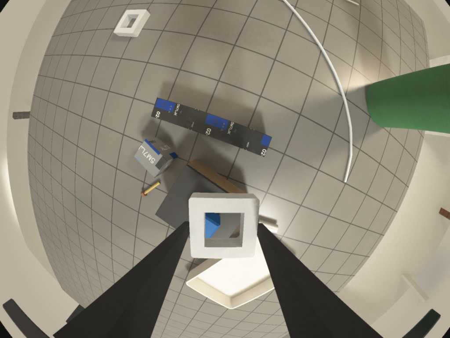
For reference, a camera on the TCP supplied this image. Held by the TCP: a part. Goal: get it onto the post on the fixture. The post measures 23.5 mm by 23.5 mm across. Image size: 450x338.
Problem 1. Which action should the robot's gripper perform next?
Twist the part 33° clockwise, as seen from its back end. Move the part 16 mm left and 18 mm farther from the camera. Then push it straight on.
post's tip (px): (203, 228)
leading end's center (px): (222, 222)
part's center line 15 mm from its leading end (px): (223, 230)
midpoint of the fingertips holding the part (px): (223, 226)
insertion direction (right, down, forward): [-0.04, -0.06, 1.00]
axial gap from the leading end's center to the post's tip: 24 mm
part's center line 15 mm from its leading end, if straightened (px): (223, 230)
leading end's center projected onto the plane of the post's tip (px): (222, 213)
